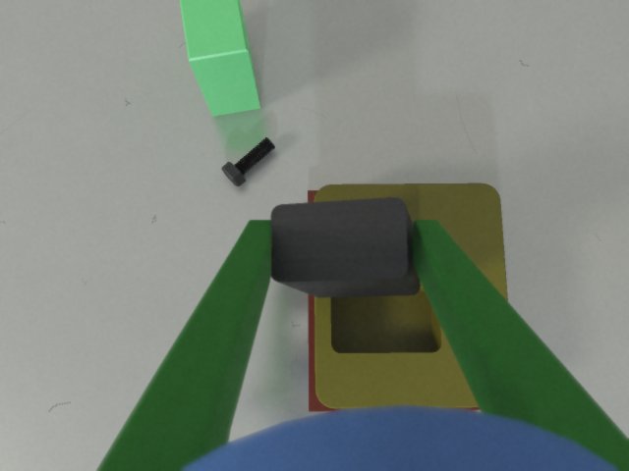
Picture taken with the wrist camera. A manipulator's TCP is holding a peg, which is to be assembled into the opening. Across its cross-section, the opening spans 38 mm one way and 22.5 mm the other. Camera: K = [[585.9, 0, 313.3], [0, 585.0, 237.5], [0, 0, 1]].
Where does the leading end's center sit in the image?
[364, 264]

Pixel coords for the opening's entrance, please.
[385, 320]

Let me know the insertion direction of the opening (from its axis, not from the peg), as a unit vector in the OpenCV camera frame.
[0.00, 0.20, 0.98]

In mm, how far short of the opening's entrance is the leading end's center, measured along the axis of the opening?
Hard to tell when looking along the axis: about 0 to 12 mm. A side view would settle it.

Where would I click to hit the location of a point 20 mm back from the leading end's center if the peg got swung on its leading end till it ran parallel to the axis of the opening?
[369, 254]

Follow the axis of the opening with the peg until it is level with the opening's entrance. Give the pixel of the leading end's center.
[362, 267]

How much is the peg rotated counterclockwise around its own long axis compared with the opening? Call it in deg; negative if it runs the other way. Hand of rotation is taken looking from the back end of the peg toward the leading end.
0

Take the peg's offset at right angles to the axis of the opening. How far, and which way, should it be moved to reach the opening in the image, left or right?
7.8 mm right

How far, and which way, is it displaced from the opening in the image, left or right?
7.8 mm left

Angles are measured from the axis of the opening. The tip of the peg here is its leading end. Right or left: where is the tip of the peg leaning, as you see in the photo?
right

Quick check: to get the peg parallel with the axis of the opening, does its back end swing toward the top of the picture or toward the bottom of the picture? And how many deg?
0°

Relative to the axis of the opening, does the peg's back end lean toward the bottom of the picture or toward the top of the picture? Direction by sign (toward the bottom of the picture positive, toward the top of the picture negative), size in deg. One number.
0

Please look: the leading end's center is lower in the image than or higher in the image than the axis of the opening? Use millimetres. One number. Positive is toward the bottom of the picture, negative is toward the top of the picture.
-18.4

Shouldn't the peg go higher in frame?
No
